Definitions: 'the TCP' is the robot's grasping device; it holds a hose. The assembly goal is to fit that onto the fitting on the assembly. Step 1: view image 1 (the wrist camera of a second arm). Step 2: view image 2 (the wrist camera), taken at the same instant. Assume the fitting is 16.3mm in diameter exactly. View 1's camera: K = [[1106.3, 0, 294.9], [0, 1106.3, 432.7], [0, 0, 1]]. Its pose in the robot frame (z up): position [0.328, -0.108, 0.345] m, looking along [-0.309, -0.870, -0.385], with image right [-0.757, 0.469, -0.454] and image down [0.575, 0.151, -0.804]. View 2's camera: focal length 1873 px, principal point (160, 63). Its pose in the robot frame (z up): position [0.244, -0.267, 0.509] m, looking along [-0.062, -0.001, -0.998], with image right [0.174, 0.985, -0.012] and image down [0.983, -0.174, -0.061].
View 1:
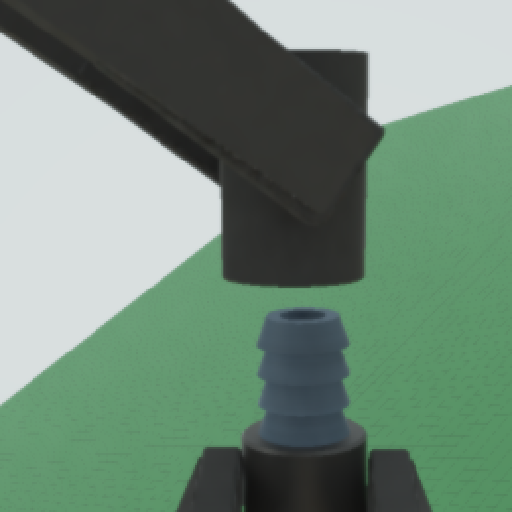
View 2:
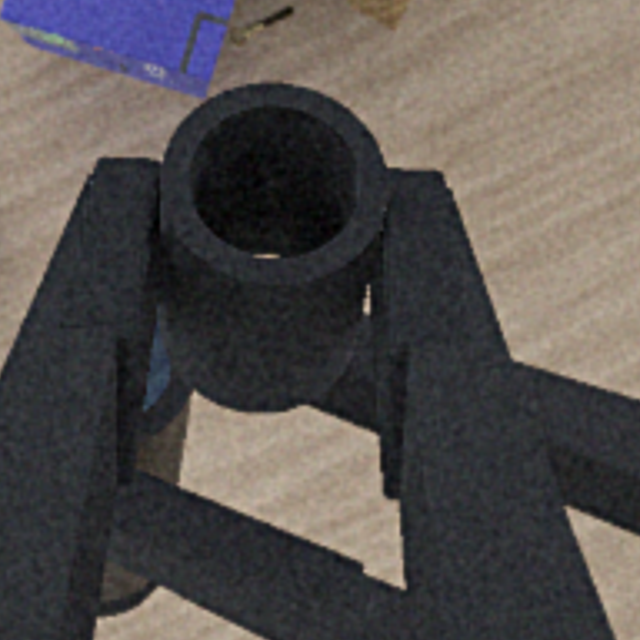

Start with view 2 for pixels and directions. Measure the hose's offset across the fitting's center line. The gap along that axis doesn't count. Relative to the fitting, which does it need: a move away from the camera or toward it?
away

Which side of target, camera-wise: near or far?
Near.

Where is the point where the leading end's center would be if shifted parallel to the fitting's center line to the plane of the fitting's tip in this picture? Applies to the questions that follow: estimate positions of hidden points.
(250, 354)

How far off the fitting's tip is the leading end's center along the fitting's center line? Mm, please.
10.1 mm

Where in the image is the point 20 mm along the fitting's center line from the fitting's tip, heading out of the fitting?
(114, 221)

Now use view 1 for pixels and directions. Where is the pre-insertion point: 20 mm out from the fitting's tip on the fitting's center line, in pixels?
(300, 197)

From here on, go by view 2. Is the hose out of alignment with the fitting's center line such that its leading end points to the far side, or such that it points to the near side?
near side

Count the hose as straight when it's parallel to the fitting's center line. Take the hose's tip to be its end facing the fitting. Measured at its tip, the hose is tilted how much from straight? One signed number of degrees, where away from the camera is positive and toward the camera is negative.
-2°

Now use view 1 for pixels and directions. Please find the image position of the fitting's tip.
(302, 315)

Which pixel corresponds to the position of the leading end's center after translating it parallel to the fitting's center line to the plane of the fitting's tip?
(294, 340)

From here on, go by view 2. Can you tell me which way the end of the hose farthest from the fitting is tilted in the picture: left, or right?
Left

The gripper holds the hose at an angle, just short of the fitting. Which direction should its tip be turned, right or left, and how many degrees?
Left, 2 degrees

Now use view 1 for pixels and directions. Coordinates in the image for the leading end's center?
(293, 276)

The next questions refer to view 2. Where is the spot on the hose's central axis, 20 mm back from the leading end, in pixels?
(267, 240)

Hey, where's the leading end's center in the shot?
(258, 321)

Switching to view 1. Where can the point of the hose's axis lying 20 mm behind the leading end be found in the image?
(293, 143)

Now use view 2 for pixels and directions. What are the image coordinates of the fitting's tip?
(111, 294)

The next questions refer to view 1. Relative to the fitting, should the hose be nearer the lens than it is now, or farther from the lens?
Farther

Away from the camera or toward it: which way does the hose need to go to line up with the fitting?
away
